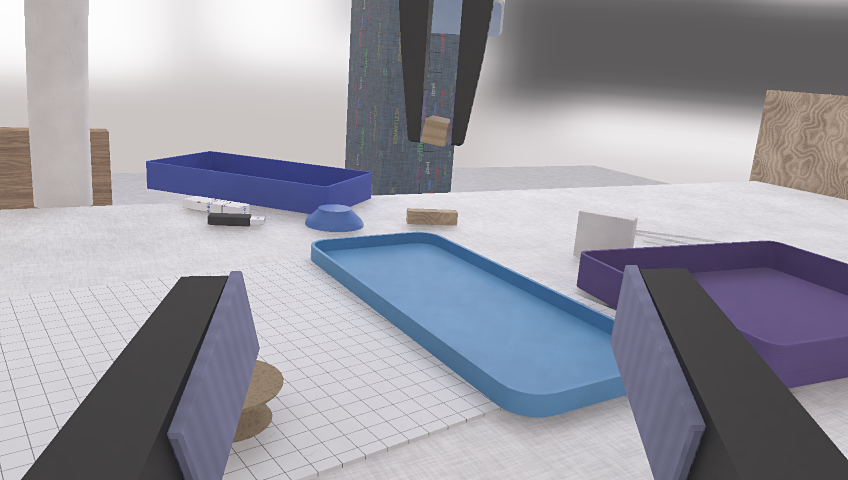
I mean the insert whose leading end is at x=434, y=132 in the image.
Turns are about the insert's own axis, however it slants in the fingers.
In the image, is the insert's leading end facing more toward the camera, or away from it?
Toward
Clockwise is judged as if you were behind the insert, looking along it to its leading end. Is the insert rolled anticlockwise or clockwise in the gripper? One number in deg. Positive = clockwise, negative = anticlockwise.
-7
